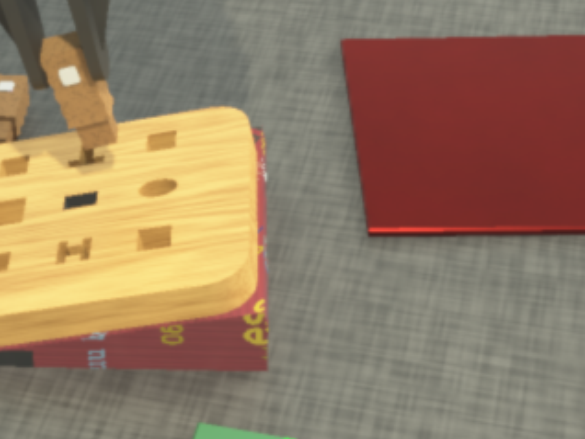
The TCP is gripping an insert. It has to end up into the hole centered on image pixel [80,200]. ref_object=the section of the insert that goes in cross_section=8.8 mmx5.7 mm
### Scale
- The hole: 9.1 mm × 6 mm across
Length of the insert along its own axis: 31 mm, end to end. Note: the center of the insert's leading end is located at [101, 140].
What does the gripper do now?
Tilt the insert's rear end 4.2 degrees right, pivoting on its leading end. Move the insert 10 mm left and 3 mm towards the camera. Then slide it straight in.
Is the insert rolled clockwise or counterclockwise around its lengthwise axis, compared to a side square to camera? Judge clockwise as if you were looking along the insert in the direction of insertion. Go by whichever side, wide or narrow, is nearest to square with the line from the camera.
Clockwise
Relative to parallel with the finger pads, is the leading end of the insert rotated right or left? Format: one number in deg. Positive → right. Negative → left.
+6.5
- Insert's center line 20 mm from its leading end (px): [76, 77]
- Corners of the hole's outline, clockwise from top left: [64, 196], [98, 190], [96, 204], [62, 210]
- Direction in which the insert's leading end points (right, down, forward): [0.33, 0.78, 0.53]
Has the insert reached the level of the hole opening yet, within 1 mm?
No
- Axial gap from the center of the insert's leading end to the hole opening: 14 mm
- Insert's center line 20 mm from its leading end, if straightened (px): [81, 76]
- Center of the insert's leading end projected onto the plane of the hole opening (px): [115, 183]
